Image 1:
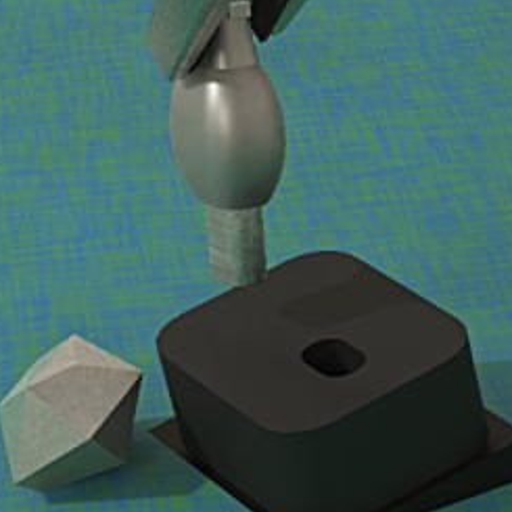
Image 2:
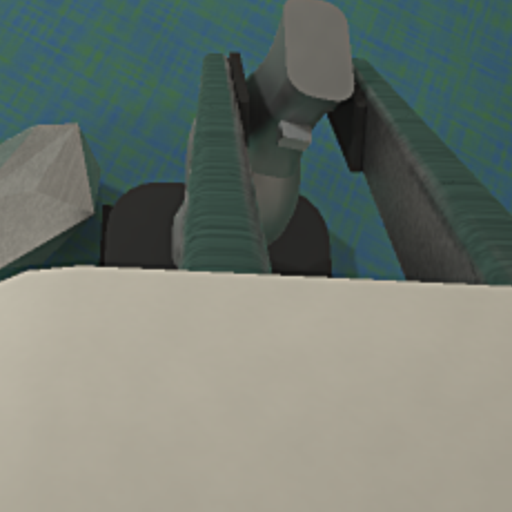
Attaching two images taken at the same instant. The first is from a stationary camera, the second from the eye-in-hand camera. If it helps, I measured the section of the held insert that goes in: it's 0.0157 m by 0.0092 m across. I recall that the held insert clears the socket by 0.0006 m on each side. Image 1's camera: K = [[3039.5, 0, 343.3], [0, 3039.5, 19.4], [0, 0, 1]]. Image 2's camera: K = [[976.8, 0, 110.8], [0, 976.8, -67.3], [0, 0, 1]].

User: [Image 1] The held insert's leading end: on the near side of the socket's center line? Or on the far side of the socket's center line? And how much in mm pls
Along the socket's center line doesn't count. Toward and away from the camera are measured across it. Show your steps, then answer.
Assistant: Leading end at [239, 278], socket at [333, 357]
Gap along the axis ≈ 12.5 mm
Pushed straight in, it lands at [252, 326]
Its miss has a component of 49.5 px to the far side
Scale that way ≈ 2.4 px/mm
Offset = 49.5 / 2.4 = 20.6 mm
So: 20.6 mm to the far side
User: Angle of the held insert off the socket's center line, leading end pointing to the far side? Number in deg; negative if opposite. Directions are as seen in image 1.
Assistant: -14
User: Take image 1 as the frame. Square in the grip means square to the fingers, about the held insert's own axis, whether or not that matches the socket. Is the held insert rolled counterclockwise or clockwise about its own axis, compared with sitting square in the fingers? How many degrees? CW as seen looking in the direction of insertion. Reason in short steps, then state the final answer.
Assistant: Across its leading end, its midline runs from [221, 281] to [257, 274]
Square in the fingers, that would run from [221, 282] to [257, 274]
So it's rolled about 1° clockwise
So: 1° clockwise
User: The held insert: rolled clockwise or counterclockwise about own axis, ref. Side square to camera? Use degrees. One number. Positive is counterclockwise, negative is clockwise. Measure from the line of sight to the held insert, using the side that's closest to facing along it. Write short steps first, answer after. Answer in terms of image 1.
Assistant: Across its leading end, its midline runs from [221, 281] to [257, 274]
Square to the camera, that would run from [219, 279] to [259, 276]
So it's rolled about 26° counterclockwise
So: 26
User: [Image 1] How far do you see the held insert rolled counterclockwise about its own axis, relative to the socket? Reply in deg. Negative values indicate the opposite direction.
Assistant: -2
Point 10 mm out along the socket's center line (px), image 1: [323, 317]
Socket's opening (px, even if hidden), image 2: [213, 382]
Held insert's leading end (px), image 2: [192, 243]
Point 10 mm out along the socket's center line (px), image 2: [216, 372]
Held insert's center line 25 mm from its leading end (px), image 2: [228, 187]
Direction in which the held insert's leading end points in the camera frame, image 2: [-0.22, 0.66, 0.71]
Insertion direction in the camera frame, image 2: [0.03, 0.57, 0.82]
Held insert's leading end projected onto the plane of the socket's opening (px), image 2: [190, 260]
